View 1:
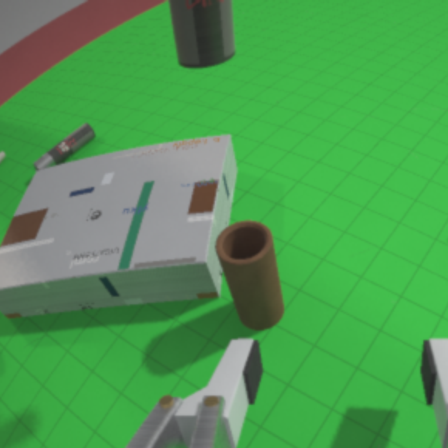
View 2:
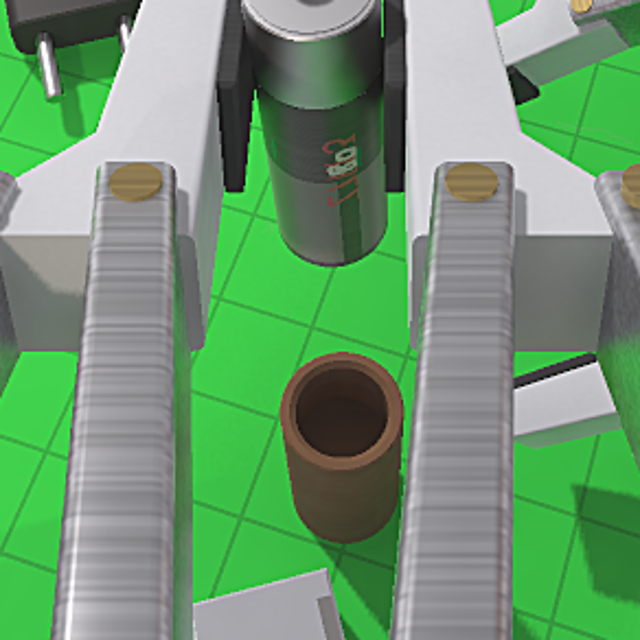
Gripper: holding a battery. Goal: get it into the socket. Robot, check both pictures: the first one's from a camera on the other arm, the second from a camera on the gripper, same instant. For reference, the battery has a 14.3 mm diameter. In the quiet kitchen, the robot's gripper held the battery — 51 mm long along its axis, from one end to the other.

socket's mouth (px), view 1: (243, 240)
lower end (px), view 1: (206, 57)
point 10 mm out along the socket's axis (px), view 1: (238, 222)
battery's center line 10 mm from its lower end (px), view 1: (202, 22)
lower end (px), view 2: (333, 218)
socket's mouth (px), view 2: (341, 410)
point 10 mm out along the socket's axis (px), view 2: (341, 390)
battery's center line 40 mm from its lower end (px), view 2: (315, 38)
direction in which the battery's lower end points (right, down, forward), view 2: [0.03, 0.56, 0.83]
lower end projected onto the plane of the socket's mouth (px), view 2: (341, 405)
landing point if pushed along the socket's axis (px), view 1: (245, 241)
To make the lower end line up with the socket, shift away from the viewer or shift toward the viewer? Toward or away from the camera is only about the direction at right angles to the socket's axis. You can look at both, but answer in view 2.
toward
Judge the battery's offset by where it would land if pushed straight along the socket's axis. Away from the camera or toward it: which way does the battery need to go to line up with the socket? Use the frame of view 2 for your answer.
toward
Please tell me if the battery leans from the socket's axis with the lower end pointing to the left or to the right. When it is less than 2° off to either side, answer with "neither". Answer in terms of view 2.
neither
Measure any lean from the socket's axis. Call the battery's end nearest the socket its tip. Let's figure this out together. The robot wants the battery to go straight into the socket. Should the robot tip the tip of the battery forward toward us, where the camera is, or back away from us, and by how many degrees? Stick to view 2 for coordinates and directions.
Back away from us, 2 degrees.
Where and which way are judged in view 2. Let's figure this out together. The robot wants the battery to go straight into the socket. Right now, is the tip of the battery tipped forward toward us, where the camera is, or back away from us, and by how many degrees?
Forward toward us, 2 degrees.
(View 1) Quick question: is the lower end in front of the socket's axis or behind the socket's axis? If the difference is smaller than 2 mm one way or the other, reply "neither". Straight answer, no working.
neither
